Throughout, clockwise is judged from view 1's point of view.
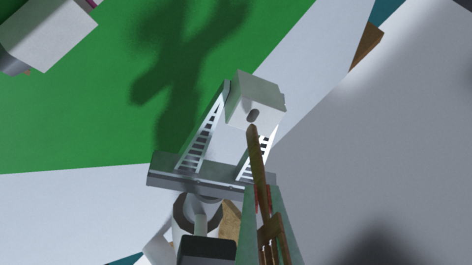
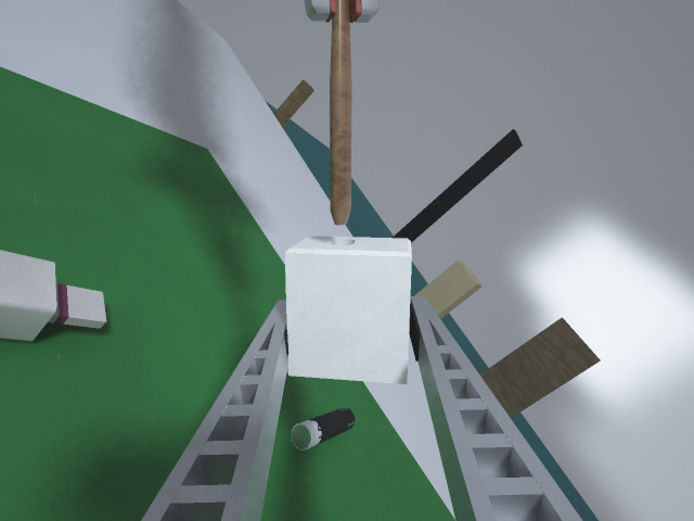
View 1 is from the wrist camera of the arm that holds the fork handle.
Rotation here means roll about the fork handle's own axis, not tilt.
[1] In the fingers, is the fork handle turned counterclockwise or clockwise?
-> clockwise

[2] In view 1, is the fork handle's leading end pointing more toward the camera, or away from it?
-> away
